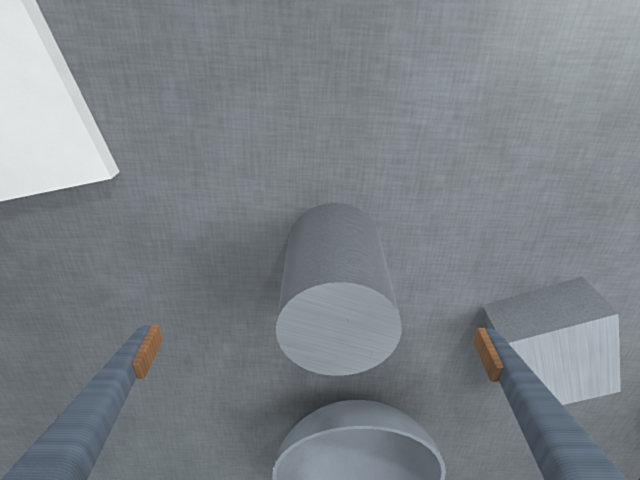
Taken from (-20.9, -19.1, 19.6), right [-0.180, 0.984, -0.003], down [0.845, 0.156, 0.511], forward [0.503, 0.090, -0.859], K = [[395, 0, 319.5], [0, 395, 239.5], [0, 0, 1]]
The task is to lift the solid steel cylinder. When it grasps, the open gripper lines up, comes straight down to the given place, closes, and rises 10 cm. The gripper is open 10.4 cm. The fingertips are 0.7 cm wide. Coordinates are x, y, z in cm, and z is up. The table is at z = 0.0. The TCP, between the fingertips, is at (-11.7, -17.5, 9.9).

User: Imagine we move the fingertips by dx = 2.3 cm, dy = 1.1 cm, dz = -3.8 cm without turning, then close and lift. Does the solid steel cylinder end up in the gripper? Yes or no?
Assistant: Yes

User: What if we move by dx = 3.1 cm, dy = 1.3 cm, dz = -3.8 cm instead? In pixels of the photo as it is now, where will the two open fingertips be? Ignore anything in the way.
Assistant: (220, 325) and (448, 327)

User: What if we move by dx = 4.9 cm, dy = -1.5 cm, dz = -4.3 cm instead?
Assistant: (162, 339) and (377, 341)

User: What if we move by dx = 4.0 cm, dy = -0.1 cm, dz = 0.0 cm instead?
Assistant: (161, 408) and (433, 410)

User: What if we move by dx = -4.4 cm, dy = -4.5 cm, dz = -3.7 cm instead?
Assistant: (63, 146) and (364, 149)
